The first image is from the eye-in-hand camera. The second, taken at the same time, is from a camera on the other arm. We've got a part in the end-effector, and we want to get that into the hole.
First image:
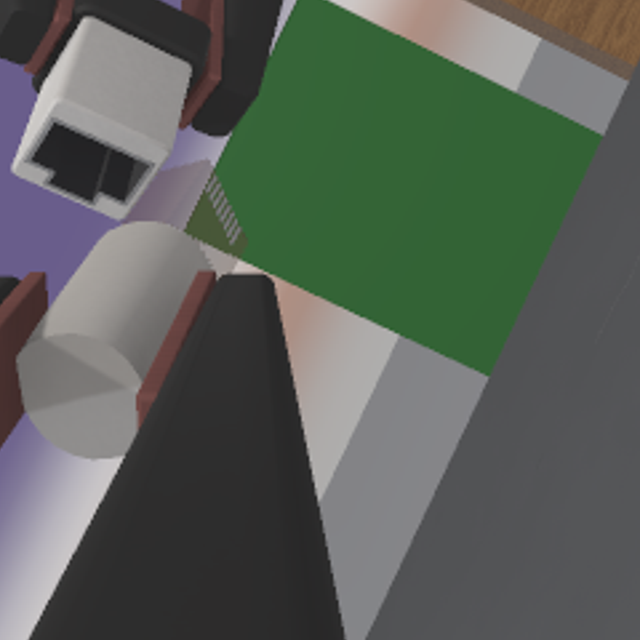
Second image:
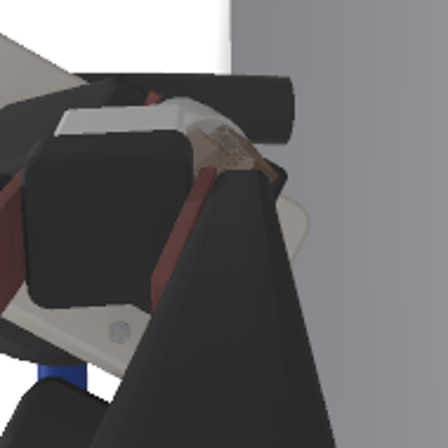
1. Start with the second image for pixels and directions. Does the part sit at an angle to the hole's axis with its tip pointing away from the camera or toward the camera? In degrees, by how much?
8.4 deg toward
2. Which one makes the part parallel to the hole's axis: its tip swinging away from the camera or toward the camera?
away
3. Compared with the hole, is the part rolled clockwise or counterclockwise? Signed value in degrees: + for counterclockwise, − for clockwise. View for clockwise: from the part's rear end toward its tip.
-35.1
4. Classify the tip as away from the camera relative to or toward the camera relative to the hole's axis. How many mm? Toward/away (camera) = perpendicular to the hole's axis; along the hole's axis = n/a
3.9 mm away
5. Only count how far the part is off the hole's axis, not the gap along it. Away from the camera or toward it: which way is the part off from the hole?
away
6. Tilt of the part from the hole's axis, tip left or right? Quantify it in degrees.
13.9 deg right
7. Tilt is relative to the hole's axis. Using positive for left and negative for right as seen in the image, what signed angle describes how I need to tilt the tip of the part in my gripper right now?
13.9°
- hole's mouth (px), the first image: (90, 162)
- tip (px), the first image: (204, 206)
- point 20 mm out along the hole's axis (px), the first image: (50, 289)
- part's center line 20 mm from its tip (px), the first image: (142, 305)
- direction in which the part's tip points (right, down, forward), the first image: [0.20, -0.39, 0.90]
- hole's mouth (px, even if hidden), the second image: (127, 161)
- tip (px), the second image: (231, 187)
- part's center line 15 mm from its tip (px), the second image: (205, 166)
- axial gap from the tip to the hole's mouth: 5.1 mm
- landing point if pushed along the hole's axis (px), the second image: (231, 201)
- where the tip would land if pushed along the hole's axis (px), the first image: (210, 176)
